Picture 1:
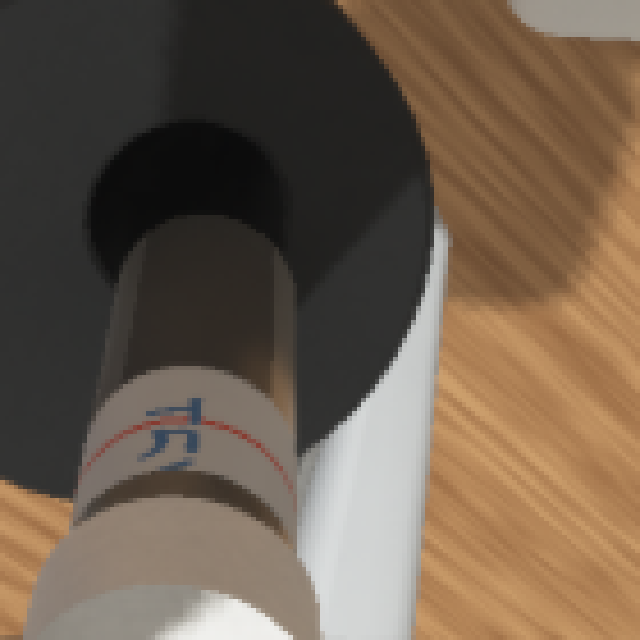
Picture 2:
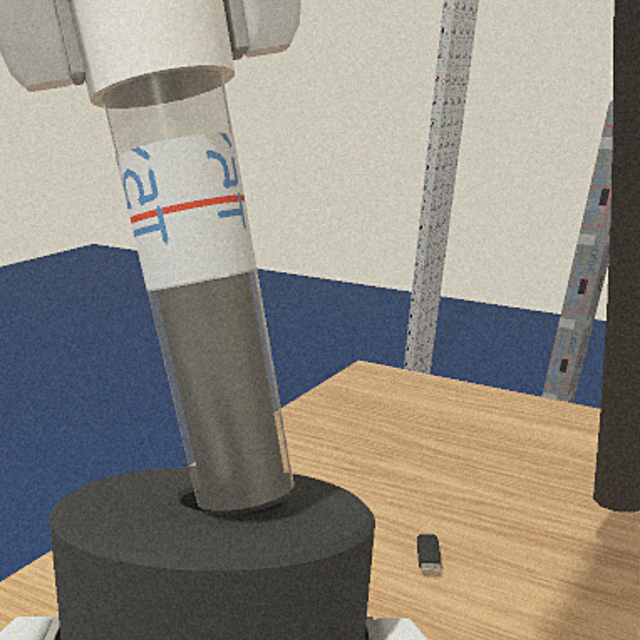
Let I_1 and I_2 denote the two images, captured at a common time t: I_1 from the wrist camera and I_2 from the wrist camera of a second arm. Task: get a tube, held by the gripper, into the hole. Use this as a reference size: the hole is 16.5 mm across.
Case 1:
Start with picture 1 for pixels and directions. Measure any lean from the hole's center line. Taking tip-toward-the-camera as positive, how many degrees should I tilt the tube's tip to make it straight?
6 degrees

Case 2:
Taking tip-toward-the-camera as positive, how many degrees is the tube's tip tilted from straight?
-6 degrees

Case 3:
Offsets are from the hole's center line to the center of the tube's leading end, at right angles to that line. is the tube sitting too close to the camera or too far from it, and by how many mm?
too far from the camera, 6 mm

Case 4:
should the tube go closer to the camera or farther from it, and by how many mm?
closer to the camera, 6 mm

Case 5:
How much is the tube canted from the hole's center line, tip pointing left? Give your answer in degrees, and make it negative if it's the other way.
-11

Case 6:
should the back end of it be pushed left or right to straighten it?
right
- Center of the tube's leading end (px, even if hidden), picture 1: (206, 294)
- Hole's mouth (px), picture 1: (189, 219)
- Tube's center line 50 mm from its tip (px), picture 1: (177, 600)
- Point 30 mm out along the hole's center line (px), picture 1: (259, 378)
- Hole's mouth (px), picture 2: (231, 497)
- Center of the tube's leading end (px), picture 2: (246, 499)
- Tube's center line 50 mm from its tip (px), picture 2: (168, 115)
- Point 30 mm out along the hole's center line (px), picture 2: (233, 294)
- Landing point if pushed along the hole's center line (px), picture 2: (246, 508)
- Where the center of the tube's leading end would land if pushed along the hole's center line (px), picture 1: (203, 287)

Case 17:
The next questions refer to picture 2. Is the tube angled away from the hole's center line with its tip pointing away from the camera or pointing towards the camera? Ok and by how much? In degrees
Away, 1°

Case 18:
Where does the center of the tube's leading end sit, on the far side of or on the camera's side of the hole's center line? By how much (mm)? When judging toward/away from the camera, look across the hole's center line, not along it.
Camera's side, 6 mm

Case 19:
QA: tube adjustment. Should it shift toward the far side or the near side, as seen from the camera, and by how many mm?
Far side, 6 mm
